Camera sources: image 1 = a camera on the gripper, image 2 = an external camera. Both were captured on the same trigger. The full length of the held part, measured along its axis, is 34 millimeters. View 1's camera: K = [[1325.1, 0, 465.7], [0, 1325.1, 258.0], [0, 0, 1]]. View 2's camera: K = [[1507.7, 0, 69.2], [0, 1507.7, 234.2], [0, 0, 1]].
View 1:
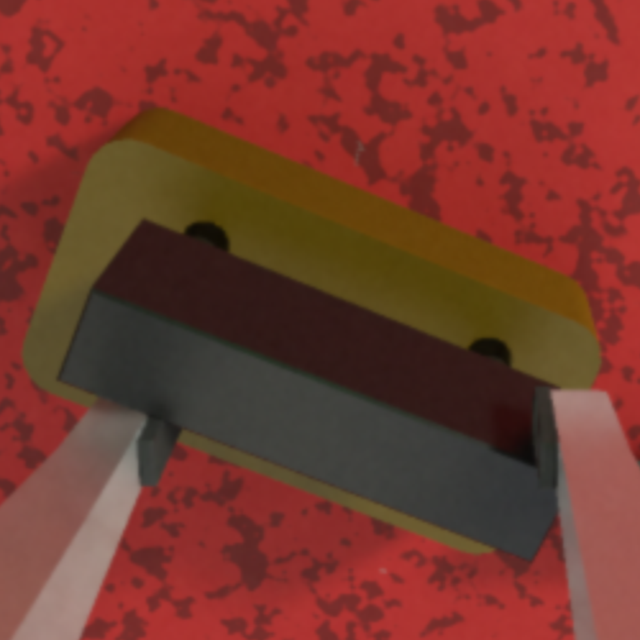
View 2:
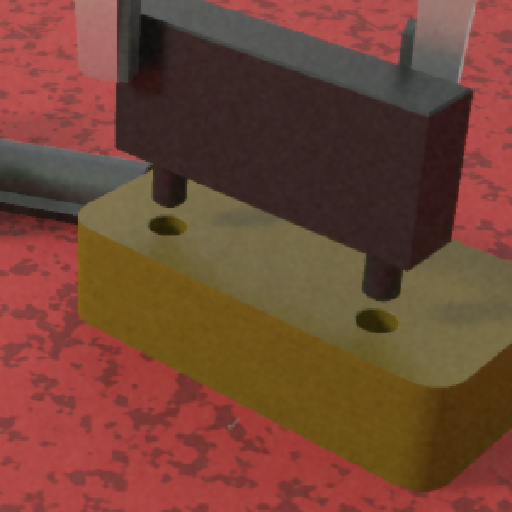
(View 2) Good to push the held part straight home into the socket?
Yes. It's lined up and straight, so slide it straight in.
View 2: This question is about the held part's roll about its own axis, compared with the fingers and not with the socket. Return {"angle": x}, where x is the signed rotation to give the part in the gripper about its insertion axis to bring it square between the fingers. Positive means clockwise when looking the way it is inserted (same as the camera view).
{"angle": -23}
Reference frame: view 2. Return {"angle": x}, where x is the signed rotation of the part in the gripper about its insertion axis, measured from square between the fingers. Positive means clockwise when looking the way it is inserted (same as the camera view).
{"angle": 23}
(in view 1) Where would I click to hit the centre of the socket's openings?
[348, 303]
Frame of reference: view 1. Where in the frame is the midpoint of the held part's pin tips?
[344, 315]
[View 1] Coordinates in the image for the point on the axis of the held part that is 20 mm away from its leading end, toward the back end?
[331, 377]
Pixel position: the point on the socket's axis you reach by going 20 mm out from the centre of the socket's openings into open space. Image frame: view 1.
[335, 361]
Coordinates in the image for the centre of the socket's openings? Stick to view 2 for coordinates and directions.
[267, 270]
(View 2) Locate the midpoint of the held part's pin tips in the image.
[269, 244]
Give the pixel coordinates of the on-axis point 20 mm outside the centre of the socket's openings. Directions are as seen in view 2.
[276, 160]
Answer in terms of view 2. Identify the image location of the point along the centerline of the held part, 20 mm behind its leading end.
[278, 132]
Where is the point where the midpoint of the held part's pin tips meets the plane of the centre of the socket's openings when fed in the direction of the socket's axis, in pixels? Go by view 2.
[267, 270]
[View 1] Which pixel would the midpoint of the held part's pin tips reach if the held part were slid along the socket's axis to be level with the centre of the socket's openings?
[347, 302]
